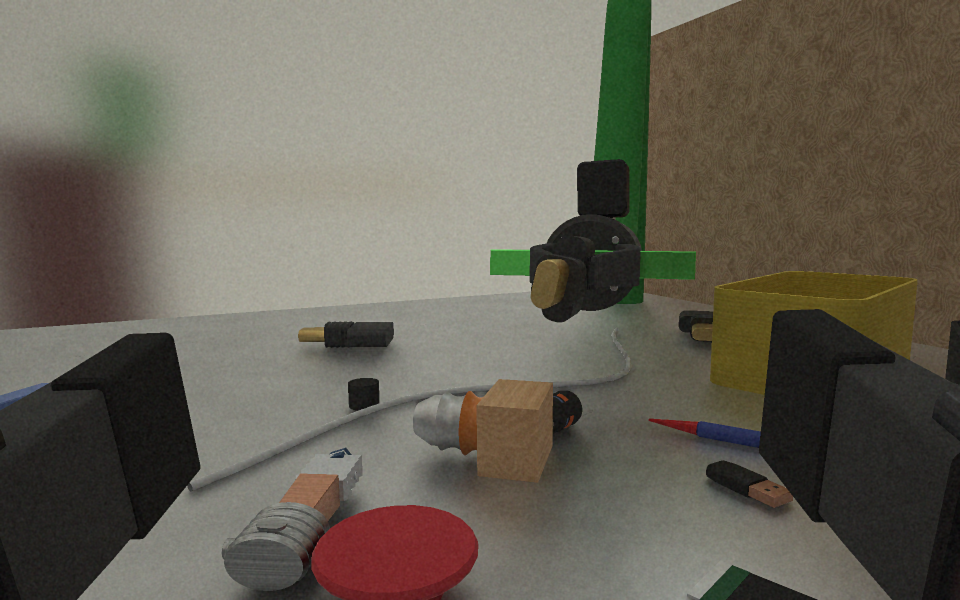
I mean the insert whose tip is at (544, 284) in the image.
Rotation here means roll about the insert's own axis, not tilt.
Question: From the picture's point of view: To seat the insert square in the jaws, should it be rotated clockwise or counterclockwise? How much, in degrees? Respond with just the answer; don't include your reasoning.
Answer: 12.3° counterclockwise

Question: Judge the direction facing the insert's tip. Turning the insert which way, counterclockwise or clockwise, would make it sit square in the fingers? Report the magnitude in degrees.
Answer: 12.3° counterclockwise

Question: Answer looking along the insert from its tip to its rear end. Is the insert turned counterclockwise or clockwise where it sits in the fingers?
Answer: Clockwise

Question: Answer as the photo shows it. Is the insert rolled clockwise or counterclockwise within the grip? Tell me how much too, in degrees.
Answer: 12.3° clockwise
